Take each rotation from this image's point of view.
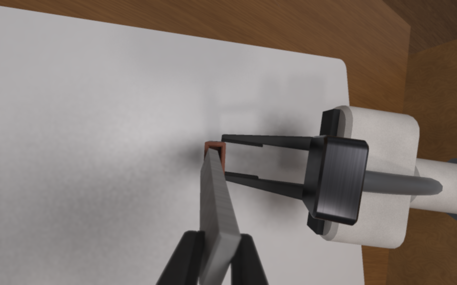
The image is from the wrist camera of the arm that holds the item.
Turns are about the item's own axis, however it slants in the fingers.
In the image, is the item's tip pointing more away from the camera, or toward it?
Away
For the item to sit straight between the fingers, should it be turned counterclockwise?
Yes
